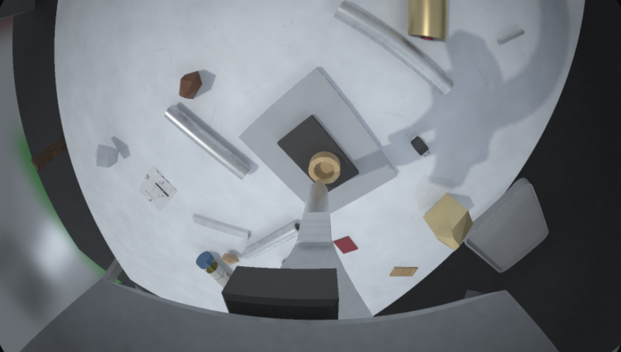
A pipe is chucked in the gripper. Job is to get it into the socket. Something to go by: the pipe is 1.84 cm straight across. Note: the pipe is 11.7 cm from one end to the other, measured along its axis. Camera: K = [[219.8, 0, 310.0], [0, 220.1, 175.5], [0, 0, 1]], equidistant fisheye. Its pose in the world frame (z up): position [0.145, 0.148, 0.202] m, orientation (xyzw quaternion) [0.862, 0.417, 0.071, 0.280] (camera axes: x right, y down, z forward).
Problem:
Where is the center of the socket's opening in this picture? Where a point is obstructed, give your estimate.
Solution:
(324, 171)
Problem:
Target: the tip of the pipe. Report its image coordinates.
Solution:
(318, 191)
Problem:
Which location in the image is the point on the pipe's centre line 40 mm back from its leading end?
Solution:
(317, 206)
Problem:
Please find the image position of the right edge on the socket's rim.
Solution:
(334, 172)
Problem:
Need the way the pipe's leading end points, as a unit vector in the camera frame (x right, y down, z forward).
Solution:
[0.05, -0.22, 0.97]
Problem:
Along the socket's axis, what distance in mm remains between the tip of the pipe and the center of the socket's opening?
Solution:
10.1 mm
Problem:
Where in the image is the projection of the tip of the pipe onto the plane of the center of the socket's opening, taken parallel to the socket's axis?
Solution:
(318, 185)
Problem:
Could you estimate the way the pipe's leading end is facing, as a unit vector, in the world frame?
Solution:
[0.23, -0.26, -0.94]
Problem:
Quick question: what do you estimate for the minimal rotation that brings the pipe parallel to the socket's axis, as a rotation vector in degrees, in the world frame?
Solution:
[15, 14, 0]
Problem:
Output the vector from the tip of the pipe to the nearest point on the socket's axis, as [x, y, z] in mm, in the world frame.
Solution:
[-9.8, 14.4, 0.0]
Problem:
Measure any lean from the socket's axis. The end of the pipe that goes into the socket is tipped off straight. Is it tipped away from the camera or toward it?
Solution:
away
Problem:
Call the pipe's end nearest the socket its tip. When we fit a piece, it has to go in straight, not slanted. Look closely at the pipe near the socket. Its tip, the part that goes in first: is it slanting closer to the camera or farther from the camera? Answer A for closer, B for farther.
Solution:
B
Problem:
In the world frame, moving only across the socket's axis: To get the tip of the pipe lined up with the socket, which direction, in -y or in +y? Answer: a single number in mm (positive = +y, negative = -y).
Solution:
14.4
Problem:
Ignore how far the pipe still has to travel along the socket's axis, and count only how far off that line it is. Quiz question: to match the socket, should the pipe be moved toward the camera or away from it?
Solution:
Toward it
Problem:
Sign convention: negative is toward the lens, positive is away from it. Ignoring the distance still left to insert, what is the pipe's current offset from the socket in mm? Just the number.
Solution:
17.1
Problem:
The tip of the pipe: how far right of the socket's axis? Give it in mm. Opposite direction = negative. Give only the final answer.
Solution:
-3.4
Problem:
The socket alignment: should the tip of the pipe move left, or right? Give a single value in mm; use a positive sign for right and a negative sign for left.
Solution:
3.4
